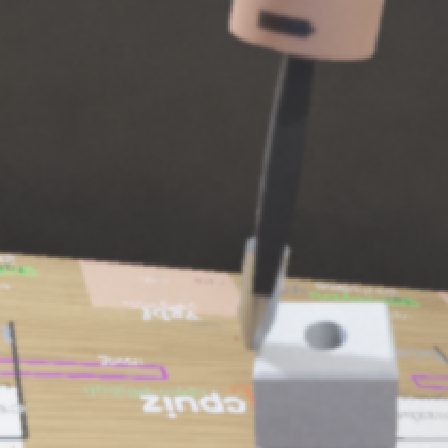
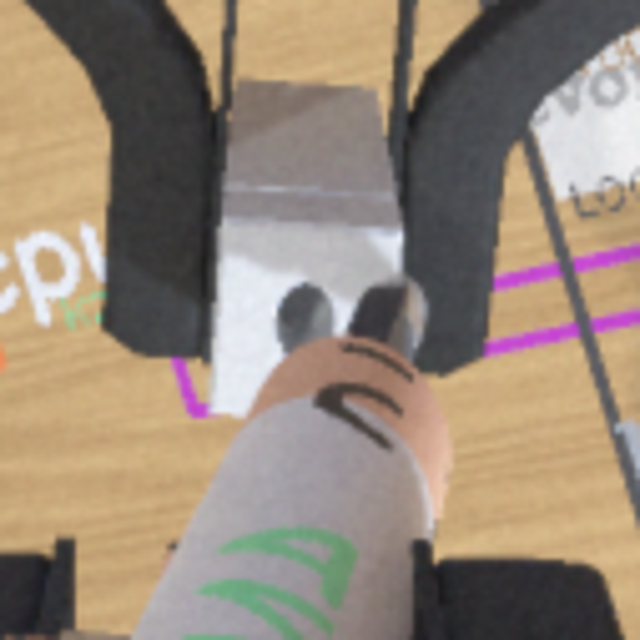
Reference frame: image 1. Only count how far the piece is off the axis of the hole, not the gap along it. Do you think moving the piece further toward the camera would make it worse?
Yes
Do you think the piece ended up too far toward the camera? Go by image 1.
Yes
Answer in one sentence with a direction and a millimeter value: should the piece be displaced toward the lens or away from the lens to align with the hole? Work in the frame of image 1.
It should be displaced 2 mm away from the lens.
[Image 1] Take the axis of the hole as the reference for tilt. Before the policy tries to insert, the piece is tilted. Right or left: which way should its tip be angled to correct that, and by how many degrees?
Right, 10 degrees
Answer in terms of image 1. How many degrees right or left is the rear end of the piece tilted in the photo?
10° right.
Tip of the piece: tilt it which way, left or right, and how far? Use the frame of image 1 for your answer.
10° to the right
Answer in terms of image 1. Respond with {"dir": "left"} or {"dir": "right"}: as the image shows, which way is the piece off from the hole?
{"dir": "left"}
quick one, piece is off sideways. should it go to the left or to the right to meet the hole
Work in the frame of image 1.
to the right
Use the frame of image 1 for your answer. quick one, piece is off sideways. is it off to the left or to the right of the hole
to the left
